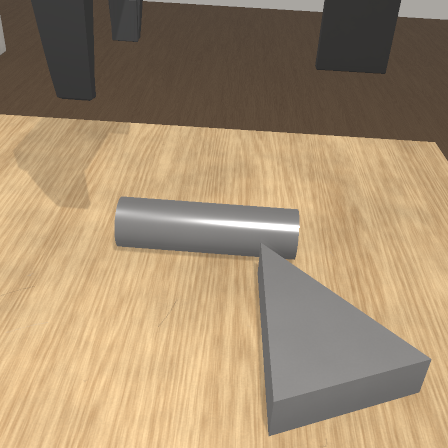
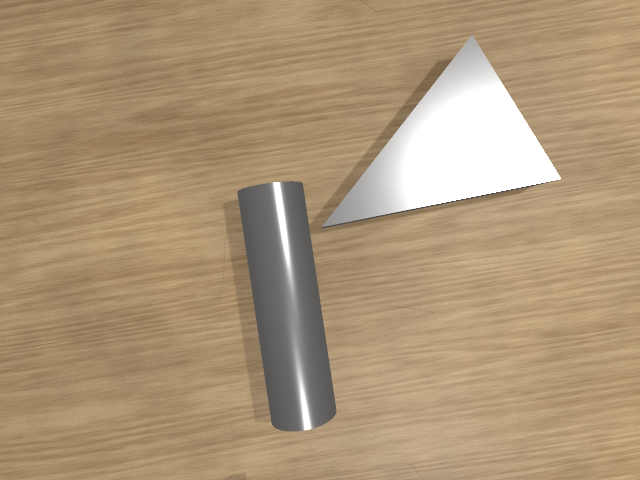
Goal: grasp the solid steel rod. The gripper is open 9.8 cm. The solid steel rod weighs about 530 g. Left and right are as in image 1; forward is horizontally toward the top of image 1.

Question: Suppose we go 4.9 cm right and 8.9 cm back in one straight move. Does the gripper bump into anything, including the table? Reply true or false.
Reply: false
